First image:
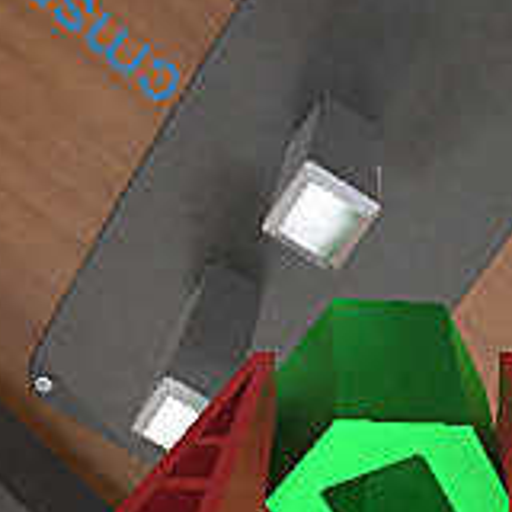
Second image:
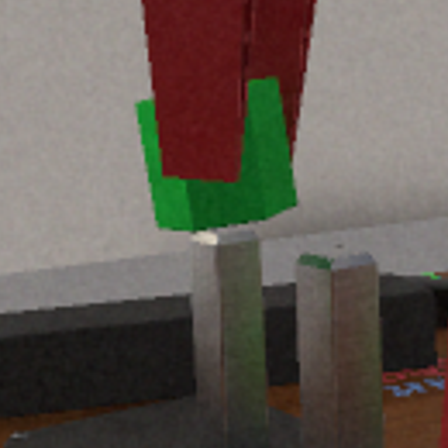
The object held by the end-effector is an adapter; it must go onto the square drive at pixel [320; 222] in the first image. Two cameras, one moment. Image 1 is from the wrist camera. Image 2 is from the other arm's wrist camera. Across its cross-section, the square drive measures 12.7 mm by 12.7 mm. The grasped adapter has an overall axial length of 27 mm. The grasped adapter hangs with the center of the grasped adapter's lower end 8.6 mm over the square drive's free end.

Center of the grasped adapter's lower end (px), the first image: (380, 378)
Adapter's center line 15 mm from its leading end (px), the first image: (386, 445)
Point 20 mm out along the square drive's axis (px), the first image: (311, 276)
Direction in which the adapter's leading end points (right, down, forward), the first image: [-0.05, -0.46, 0.89]
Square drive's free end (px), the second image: (335, 252)
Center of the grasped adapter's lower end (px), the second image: (227, 217)
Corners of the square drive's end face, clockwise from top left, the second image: (299, 253), (339, 246), (371, 252), (331, 259)
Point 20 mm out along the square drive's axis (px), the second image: (331, 157)
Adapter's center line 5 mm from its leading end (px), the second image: (223, 193)
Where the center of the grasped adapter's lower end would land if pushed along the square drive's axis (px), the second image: (229, 257)
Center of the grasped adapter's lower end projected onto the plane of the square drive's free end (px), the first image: (379, 350)
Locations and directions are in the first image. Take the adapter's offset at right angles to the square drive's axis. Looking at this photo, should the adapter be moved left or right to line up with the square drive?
It should be moved left.
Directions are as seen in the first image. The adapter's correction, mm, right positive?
-10 mm
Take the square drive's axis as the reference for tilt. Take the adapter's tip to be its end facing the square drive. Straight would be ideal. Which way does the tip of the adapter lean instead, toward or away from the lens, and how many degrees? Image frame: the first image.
Toward the lens, 6°
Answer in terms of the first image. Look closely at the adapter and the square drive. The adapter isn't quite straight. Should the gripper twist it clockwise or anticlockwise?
anticlockwise
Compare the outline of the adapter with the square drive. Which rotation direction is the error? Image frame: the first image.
Clockwise
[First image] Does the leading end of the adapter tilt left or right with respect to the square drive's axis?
Left
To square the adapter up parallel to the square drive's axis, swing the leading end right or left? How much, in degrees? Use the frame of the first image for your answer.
3° right
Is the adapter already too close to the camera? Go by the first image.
No
